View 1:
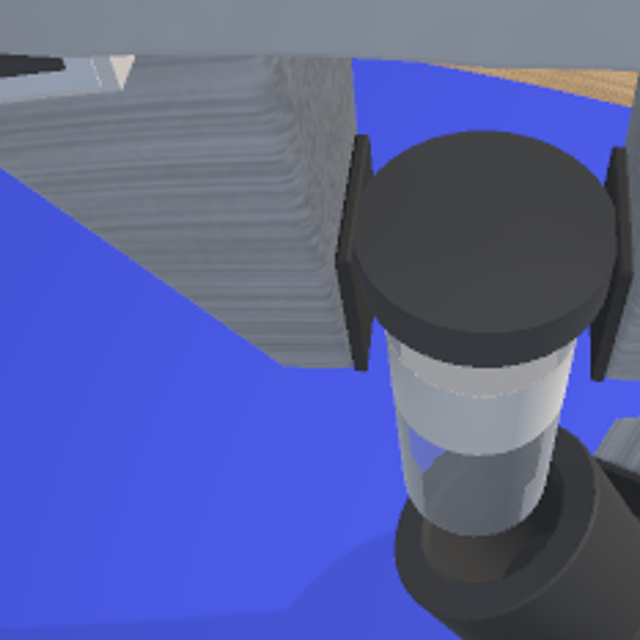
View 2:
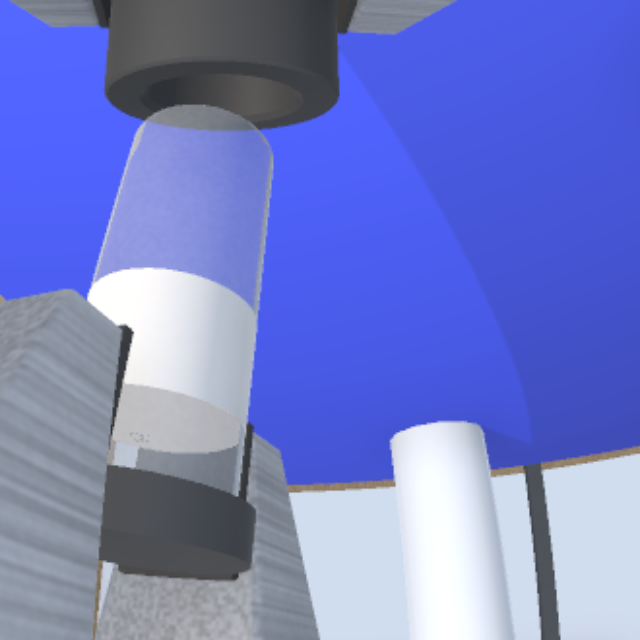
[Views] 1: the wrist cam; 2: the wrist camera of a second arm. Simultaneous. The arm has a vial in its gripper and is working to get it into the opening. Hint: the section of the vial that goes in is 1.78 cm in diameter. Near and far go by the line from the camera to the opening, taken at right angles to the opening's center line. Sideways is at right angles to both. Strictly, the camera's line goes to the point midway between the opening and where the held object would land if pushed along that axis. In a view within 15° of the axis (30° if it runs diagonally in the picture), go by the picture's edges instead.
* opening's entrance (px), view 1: [490, 513]
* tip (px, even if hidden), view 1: [474, 472]
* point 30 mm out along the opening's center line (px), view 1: [363, 376]
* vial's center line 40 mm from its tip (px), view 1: [483, 285]
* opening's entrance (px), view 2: [221, 101]
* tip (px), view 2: [203, 151]
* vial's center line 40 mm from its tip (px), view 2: [145, 462]
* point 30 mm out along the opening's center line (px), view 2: [217, 338]
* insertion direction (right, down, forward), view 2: [0.01, -0.98, 0.19]
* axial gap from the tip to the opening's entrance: 7 mm
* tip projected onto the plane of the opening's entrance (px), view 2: [205, 101]
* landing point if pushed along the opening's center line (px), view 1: [499, 499]
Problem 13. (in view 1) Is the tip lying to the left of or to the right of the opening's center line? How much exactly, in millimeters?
right, 2 mm
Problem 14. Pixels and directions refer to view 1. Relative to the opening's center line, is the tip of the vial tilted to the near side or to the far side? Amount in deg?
far side, 27°
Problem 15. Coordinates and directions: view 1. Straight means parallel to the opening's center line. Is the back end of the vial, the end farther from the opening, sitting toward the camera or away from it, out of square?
Toward the camera
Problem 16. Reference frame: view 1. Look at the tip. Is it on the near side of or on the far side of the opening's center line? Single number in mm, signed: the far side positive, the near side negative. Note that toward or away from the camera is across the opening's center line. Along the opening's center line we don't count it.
1
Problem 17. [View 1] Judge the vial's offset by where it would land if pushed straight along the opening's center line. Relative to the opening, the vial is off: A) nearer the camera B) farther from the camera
B
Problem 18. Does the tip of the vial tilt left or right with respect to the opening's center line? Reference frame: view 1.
left
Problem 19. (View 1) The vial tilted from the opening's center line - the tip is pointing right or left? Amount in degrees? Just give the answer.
left, 16°
